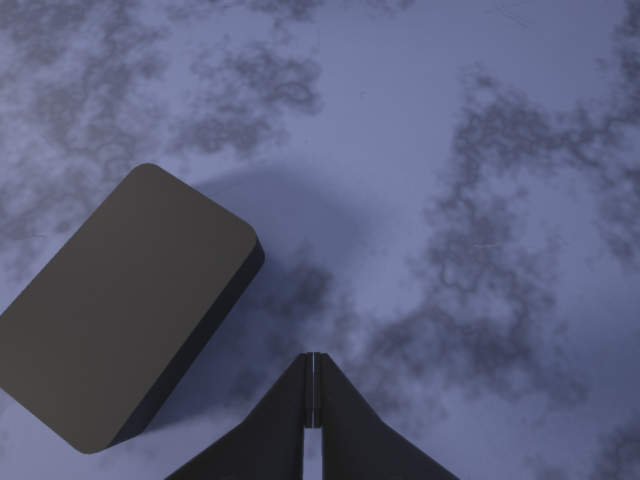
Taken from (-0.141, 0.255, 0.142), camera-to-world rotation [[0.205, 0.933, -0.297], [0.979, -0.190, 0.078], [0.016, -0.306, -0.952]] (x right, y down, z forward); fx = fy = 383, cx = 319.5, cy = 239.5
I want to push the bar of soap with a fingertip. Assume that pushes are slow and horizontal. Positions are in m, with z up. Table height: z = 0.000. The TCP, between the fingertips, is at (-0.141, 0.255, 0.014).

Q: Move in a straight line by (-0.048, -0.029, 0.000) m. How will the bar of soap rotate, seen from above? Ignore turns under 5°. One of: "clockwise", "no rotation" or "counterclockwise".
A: counterclockwise

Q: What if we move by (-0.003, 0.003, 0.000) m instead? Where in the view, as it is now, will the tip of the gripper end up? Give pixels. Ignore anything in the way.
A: (319, 350)
